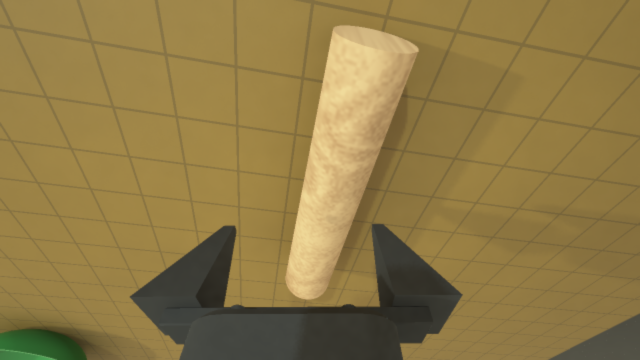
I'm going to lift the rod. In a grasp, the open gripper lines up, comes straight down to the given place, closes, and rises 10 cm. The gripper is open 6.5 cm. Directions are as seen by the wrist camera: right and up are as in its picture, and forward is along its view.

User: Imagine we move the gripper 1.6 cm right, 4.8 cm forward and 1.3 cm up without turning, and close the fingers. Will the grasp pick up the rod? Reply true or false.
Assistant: true

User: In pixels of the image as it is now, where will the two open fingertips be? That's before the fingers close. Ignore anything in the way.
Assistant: [282, 194] and [382, 193]

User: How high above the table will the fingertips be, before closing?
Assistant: 1.3 cm

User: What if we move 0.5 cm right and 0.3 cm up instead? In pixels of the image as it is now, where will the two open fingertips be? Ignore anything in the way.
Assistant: [246, 221] and [382, 220]

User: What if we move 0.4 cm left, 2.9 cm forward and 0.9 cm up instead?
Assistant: [244, 203] and [355, 201]

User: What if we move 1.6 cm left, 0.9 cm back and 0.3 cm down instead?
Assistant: [193, 237] and [339, 236]

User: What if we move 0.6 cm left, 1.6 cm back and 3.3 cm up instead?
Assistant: [210, 157] and [365, 154]

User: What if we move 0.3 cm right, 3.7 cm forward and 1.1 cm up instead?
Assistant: [259, 199] and [366, 198]

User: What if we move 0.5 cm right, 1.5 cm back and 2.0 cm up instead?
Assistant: [235, 186] and [389, 184]

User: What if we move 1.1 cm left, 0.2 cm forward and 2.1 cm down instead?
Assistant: [215, 269] and [349, 268]

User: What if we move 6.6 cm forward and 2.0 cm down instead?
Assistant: [264, 239] and [354, 238]
